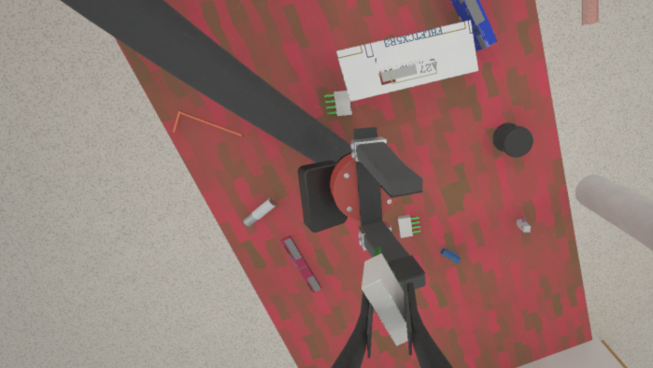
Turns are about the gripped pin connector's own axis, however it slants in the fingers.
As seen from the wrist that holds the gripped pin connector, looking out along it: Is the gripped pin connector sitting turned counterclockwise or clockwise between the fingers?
Counterclockwise
